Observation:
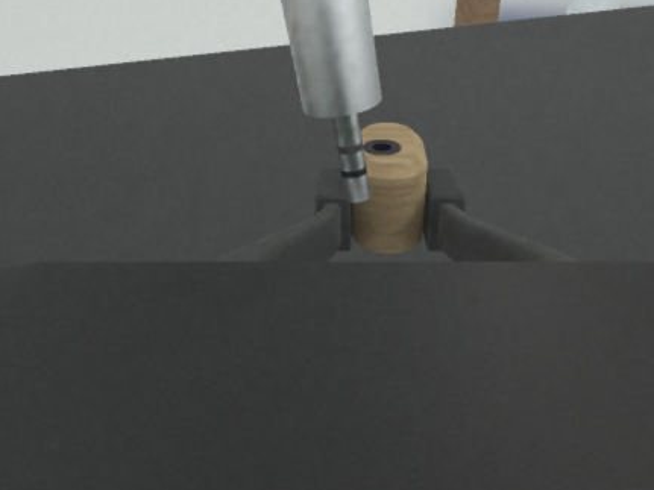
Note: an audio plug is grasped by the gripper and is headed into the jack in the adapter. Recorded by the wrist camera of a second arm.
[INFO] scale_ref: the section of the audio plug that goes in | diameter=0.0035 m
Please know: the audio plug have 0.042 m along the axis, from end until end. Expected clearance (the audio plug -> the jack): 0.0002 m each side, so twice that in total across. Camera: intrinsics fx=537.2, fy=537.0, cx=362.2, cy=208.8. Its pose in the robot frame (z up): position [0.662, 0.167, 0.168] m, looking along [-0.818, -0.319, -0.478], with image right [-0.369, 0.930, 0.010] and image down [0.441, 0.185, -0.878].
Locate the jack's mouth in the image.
[381, 147]
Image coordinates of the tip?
[358, 199]
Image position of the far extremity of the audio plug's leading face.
[359, 195]
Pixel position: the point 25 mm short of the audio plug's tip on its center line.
[327, 14]
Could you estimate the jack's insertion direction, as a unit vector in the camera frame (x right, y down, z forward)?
[0.00, 0.86, 0.52]
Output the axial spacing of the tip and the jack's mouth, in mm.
7.3 mm
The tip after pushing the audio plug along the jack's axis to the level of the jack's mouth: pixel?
[359, 242]
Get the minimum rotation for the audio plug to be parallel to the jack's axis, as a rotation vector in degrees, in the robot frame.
[-9, -1, 0]
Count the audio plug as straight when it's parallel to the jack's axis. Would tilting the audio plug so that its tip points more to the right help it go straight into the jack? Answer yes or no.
no
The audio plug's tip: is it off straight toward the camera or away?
Toward, by 3°.
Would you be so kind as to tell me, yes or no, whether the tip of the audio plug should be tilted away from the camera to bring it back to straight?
Yes
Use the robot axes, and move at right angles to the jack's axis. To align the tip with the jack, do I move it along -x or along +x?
-x
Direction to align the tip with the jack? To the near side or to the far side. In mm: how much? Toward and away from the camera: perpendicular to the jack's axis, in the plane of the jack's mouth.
far side, 33.8 mm
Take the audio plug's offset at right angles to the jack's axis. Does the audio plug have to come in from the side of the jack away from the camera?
No
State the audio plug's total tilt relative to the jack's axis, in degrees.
9 deg
